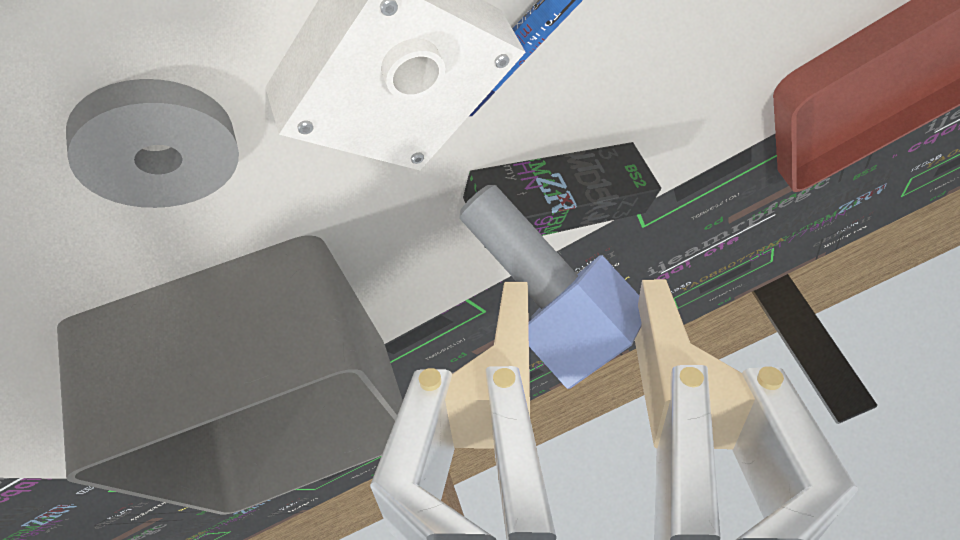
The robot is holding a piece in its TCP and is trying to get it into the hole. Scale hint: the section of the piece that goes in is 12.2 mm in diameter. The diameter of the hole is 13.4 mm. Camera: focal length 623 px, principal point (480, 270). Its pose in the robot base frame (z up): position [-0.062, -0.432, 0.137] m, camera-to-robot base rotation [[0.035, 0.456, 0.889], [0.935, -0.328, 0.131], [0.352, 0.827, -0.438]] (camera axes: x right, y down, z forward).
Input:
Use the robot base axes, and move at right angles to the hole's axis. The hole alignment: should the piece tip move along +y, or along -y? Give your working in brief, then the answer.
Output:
Move right ≈ -0.9 mm, along [-0.19, 0.98, 0.00]
Move farther from the camera ≈ -0.9 mm, along [0.98, 0.19, 0.00]
y: -0.9 × 0.98 + -0.9 × 0.19 = -1.1 mm
So: -y
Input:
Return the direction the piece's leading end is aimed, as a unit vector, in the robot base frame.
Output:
[-0.32, -0.38, -0.87]
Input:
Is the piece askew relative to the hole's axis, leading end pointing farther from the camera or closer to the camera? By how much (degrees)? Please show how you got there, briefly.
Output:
If it were straight, the piece would be seen about 58° from end-on
It's seen about 82° from end-on
Its tail end leans 82 - 58 = 24° farther from the camera, so its leading end points closer to the camera
So: 24 degrees closer
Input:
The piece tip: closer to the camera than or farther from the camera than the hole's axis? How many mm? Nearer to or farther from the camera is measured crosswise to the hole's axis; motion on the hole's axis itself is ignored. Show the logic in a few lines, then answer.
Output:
Leading end at (474, 198), hole at (416, 76)
Gap along the axis ≈ 43.7 mm
Pushed straight in, it lands at (420, 76)
Its miss has a component of 2.3 px farther from the camera
Scale that way ≈ 2.62 px/mm
Offset = 2.3 / 2.62 = 0.9 mm
So: 0.9 mm farther
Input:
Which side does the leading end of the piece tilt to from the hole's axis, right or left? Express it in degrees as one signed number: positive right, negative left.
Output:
-18
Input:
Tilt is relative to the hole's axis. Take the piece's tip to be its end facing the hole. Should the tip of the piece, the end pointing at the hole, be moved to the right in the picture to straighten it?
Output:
Yes
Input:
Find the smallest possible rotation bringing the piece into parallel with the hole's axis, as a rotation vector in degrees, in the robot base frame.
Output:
[23, -19, 0]
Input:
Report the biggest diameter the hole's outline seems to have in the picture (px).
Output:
48
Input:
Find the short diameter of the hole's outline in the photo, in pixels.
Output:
35
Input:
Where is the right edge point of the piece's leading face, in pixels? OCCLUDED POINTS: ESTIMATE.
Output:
(489, 185)
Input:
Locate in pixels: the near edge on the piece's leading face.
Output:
(475, 194)
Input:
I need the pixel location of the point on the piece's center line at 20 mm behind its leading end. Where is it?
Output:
(528, 258)
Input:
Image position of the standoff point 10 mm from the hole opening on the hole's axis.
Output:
(427, 101)
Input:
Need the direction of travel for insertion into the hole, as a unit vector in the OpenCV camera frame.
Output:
[-0.35, -0.83, 0.44]
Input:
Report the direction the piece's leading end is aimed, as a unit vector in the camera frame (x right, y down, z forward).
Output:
[-0.67, -0.74, 0.05]
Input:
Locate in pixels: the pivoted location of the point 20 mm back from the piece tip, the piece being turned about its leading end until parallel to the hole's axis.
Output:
(504, 265)
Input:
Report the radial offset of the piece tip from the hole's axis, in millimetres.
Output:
1.2
